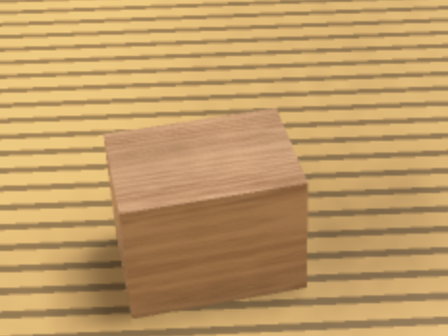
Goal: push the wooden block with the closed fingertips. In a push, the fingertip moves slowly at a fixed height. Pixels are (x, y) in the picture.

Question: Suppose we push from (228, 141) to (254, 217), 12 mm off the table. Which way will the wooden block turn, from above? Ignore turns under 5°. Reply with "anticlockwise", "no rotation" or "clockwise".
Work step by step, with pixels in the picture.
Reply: In the picture, it goes mostly down.
The center of mass is at (205, 211). Projected to the push's height, it's at (207, 242).
The push's line passes right of the center of mass.
Pushing down, right of the center of mass, turns it clockwise.
Answer: clockwise
